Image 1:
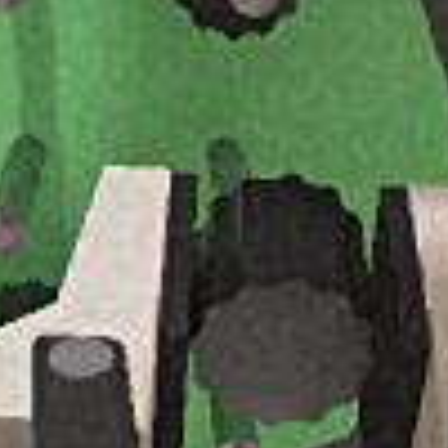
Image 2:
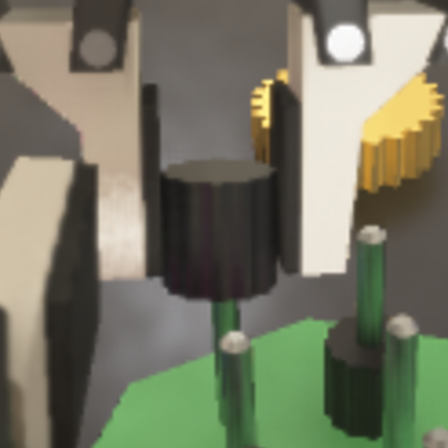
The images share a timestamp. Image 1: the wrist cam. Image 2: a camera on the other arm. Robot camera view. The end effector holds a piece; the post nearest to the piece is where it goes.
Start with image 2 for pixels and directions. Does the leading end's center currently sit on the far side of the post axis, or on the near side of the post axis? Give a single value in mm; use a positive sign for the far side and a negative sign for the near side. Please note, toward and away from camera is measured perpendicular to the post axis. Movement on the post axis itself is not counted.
-3

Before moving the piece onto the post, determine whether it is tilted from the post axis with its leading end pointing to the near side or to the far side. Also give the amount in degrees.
near side, 18°

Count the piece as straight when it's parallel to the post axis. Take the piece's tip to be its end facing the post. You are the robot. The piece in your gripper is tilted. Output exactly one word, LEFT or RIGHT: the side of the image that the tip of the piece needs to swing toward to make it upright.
RIGHT

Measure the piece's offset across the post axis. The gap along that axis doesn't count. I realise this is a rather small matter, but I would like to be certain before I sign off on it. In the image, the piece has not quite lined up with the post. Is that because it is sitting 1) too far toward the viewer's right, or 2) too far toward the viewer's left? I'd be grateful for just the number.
2

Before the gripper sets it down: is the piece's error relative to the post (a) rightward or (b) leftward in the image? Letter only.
b
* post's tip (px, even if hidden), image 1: [248, 240]
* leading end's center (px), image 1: [280, 245]
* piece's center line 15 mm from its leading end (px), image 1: [282, 341]
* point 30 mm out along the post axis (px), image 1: [275, 338]
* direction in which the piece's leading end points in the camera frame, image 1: [0.06, -0.60, 0.80]
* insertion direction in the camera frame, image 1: [-0.01, -0.33, 0.94]
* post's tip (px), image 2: [235, 336]
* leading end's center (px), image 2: [219, 285]
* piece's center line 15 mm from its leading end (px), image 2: [218, 184]
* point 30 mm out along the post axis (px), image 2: [225, 167]
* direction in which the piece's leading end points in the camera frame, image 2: [0.02, 0.95, 0.31]
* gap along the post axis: 12 mm
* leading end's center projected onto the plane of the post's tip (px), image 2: [223, 349]
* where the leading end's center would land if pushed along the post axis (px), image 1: [268, 212]
